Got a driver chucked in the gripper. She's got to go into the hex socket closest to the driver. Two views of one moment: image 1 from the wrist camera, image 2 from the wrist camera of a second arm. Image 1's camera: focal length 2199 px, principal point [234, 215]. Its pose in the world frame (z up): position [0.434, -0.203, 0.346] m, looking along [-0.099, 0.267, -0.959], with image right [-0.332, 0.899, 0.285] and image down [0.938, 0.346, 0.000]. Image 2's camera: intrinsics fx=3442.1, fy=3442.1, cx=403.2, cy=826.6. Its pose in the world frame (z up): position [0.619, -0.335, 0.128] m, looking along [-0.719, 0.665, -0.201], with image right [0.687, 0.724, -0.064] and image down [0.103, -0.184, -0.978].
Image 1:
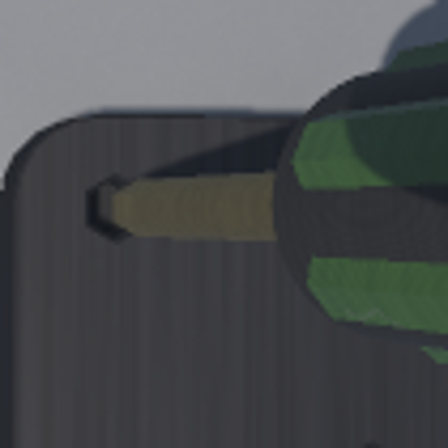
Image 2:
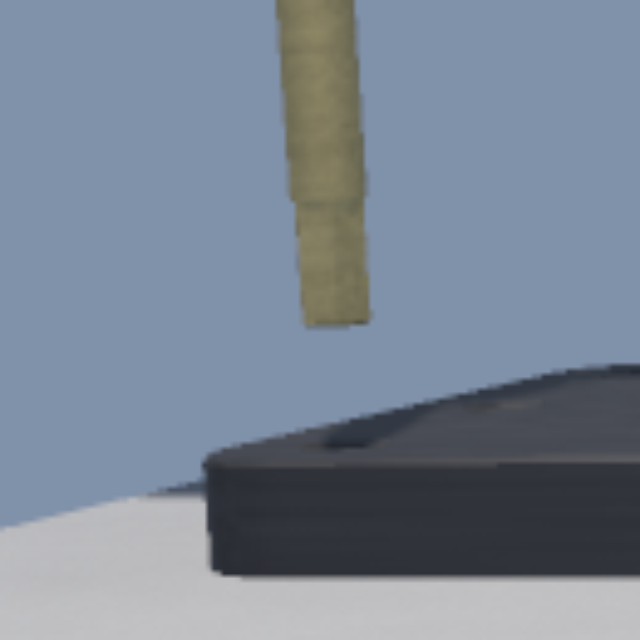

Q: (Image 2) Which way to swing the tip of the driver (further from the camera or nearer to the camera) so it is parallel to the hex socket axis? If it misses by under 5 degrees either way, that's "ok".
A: ok
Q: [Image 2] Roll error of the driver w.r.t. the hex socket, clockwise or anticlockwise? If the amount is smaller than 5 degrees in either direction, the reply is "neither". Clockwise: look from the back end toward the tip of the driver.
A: neither
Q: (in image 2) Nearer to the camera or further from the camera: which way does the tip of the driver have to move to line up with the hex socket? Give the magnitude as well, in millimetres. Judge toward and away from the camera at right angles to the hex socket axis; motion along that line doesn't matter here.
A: 0.0 mm
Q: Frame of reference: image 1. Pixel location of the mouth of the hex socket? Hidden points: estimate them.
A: [116, 208]
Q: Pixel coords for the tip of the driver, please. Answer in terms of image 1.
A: [136, 208]
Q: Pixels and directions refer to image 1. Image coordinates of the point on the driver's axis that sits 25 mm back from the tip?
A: [198, 207]
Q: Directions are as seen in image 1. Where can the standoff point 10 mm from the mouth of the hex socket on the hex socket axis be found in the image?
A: [137, 208]
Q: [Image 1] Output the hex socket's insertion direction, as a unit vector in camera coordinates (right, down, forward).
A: [-0.28, 0.00, 0.96]
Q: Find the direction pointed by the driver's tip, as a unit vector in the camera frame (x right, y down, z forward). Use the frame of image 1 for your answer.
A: [-0.28, 0.00, 0.96]
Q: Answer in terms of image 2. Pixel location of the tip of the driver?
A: [336, 325]
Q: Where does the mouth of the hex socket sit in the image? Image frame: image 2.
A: [344, 444]
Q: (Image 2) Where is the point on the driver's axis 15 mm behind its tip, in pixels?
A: [324, 134]
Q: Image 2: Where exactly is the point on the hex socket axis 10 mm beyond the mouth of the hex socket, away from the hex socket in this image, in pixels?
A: [336, 319]
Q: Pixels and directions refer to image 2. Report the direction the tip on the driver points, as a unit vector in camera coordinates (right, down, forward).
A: [0.06, 0.98, 0.20]
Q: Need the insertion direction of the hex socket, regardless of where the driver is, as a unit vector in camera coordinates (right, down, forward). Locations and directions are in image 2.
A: [0.06, 0.98, 0.20]
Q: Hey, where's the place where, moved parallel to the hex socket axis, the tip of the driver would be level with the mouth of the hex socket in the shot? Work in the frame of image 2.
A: [344, 444]
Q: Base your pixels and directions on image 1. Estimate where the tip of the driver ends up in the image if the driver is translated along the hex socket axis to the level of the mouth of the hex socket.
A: [116, 208]
